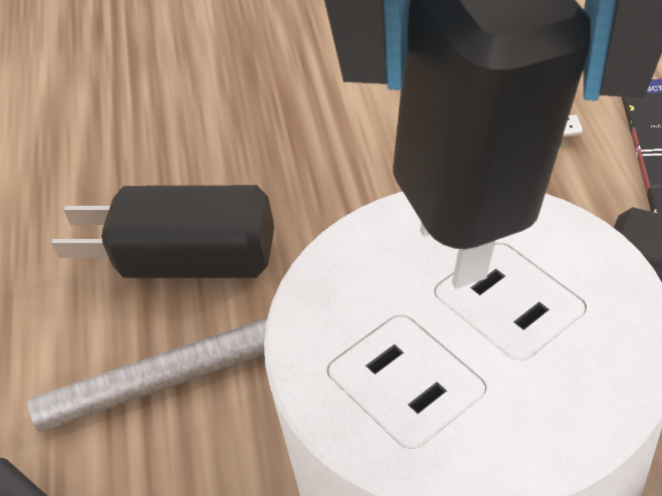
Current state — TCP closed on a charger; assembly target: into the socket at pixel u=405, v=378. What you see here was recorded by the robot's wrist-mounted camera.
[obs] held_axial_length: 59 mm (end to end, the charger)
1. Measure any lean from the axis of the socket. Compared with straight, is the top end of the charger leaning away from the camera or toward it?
Toward
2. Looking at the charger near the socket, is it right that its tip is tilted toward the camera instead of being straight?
No
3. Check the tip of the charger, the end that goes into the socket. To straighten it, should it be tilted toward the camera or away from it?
Toward the camera
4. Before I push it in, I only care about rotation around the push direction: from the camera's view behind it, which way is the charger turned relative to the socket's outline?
Clockwise
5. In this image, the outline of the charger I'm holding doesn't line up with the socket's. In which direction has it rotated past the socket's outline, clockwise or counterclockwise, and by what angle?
Clockwise, 16°.
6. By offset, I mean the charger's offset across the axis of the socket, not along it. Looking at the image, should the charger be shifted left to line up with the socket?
Yes
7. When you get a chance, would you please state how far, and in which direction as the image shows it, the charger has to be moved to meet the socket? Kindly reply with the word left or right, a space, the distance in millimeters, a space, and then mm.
left 9.9 mm
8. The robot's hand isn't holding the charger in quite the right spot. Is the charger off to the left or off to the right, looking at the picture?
It's off to the right.
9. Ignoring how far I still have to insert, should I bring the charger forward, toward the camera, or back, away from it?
I should bring it forward.
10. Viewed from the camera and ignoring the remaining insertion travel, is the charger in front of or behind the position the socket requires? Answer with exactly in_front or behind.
behind
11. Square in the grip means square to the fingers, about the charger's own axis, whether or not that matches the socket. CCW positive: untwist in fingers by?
-32°
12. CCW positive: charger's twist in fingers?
+32°
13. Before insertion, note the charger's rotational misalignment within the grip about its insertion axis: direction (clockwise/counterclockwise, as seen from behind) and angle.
Counterclockwise, 32°
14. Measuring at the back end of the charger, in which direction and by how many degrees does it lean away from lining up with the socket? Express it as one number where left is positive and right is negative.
-7°
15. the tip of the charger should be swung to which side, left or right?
right
